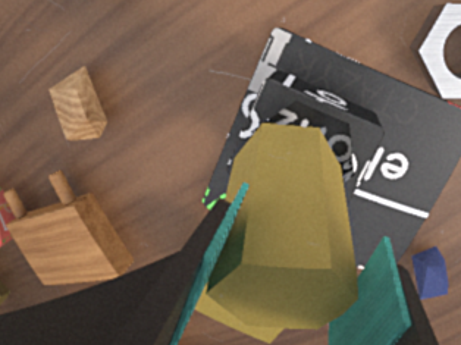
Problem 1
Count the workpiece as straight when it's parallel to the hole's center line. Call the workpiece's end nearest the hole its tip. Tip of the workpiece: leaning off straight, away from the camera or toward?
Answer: Toward
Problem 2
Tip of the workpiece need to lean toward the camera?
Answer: No
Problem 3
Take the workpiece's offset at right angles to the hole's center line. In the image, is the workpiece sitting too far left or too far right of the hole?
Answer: Left
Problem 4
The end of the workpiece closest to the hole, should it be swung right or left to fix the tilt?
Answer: It should be swung right.
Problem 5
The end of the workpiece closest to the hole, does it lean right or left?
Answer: It leans left.
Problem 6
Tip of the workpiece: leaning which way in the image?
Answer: Left
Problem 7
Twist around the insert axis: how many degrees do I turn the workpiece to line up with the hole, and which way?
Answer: 18°, clockwise
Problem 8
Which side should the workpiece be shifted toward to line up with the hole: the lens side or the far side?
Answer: the lens side
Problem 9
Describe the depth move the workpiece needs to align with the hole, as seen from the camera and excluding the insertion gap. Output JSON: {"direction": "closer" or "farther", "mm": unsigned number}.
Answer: {"direction": "closer", "mm": 1.3}
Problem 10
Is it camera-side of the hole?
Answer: No.
